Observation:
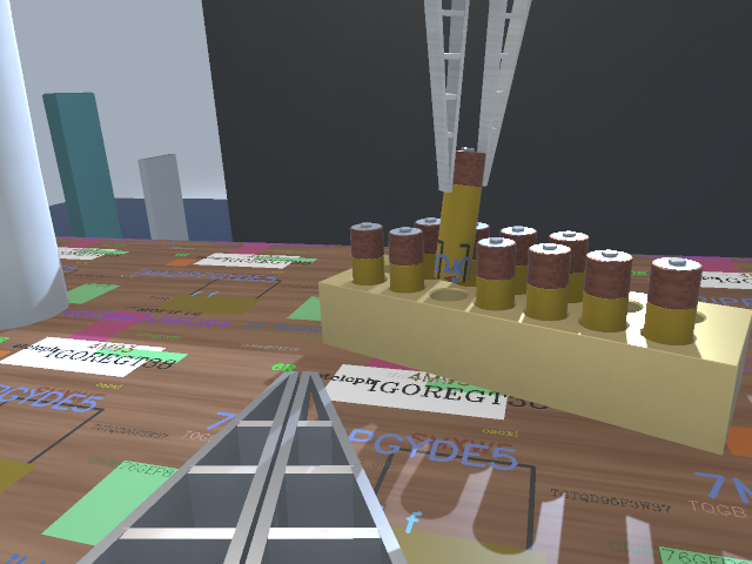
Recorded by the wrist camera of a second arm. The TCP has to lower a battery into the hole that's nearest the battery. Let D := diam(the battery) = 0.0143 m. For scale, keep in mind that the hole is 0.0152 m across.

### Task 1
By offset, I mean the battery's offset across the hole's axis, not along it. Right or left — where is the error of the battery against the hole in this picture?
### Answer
Right
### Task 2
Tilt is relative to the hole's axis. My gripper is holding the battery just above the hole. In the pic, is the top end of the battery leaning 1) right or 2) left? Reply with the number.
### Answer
1
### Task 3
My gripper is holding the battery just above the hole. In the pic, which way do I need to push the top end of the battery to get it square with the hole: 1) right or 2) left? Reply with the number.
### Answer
2
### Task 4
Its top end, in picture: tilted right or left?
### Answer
right
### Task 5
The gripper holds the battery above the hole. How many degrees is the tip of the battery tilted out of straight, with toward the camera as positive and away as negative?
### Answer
+7°
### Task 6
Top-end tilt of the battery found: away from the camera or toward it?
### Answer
The top end is tilted 7° away from the camera.
